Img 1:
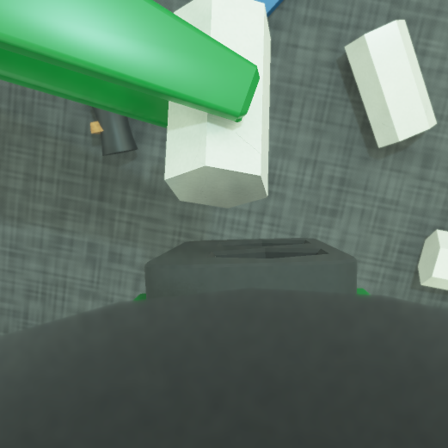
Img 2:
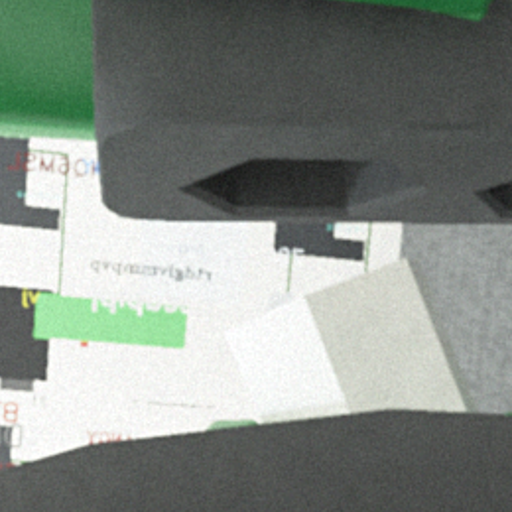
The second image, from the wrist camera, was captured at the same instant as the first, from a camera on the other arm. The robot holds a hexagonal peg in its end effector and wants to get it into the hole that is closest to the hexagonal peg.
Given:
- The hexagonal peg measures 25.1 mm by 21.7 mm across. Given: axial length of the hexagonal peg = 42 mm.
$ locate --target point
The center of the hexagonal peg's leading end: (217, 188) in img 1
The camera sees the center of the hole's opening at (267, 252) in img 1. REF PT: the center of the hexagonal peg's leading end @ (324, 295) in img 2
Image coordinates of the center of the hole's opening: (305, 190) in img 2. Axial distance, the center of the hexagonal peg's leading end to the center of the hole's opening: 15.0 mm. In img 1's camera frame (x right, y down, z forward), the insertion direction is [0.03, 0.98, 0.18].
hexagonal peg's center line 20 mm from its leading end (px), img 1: (220, 109)
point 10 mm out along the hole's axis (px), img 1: (266, 209)
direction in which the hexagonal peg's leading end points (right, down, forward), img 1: [-0.03, 0.98, -0.18]
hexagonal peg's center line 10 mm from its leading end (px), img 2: (357, 376)
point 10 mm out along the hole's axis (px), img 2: (308, 270)
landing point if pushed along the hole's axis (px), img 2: (319, 165)
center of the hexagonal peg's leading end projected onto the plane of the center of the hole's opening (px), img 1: (219, 253)
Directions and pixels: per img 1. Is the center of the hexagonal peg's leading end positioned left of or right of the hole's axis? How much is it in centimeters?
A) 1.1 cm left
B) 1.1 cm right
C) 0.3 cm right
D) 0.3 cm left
A
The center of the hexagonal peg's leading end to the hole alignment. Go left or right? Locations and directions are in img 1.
right
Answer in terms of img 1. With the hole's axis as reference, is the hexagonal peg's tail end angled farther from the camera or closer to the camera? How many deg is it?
21° farther
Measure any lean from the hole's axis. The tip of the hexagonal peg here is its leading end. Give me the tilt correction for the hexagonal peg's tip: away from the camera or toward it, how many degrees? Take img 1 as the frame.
Away from the camera, 21°
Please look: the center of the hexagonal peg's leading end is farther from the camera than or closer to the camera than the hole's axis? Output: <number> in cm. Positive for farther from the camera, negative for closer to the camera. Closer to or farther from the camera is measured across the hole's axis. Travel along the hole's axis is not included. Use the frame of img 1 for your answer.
0.0
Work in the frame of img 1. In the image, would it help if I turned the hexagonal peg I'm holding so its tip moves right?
Yes
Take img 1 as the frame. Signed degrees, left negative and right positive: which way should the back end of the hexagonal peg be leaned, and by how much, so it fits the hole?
-3°
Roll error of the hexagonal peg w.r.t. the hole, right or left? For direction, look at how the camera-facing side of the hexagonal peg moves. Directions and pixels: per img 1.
left
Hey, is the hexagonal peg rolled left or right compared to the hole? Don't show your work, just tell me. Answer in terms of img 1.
left
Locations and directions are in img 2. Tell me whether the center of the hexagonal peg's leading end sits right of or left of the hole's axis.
right
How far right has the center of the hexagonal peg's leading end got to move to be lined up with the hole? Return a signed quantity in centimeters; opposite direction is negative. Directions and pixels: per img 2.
-0.2
